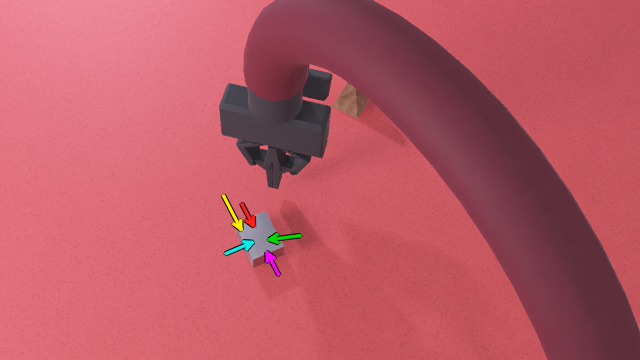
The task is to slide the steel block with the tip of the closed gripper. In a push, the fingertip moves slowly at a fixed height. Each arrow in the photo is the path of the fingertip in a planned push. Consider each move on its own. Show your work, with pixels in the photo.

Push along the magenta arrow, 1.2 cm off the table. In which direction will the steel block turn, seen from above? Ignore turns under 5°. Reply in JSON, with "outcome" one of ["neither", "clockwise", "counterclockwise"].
Center of mass: (259, 239)
Path: (278, 274) to (267, 252)
The line of the push goes through the center of mass.
That leaves almost no lever to turn it.
Answer: {"outcome": "neither"}

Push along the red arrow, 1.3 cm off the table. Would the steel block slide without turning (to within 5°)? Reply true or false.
Center of mass: (259, 239)
Path: (242, 204) to (253, 225)
The line of the push goes through the center of mass.
That leaves almost no lever to turn it.
Answer: true
